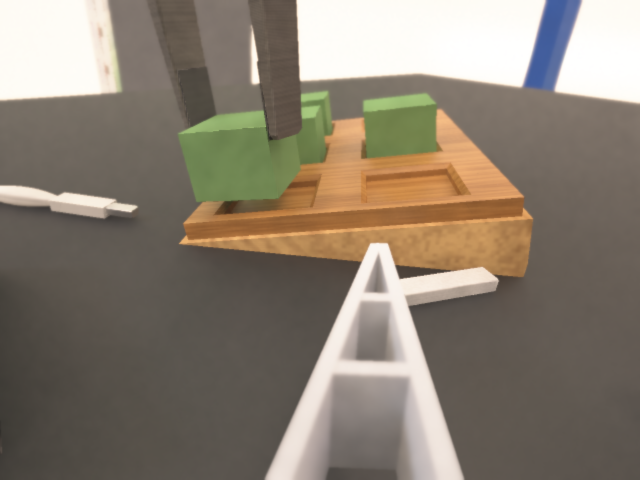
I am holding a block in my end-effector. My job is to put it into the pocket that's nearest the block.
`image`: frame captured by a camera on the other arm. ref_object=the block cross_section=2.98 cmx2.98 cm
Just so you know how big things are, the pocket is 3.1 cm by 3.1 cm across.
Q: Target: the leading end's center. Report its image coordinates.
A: (252, 185)
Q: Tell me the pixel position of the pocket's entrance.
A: (272, 192)
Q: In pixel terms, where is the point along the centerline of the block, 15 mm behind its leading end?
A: (243, 144)
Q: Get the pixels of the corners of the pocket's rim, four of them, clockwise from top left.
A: (242, 182), (317, 175), (308, 205), (219, 212)
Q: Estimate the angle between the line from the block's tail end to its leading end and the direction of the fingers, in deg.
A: 3
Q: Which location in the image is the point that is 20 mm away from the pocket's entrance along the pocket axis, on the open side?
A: (262, 139)
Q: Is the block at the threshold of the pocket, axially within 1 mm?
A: No
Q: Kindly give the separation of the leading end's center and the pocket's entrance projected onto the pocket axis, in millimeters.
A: 4.4
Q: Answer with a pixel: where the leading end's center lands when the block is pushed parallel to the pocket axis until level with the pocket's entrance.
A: (254, 196)
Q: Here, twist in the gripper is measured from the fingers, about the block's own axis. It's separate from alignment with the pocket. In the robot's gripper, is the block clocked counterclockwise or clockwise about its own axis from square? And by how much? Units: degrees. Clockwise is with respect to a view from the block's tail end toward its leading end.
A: 25° counterclockwise
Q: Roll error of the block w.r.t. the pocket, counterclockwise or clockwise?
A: Clockwise
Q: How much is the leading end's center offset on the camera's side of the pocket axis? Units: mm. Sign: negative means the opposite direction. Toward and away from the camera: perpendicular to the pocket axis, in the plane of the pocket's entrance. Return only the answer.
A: 0.2
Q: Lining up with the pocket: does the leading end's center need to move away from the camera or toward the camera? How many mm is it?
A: 0.2 mm away
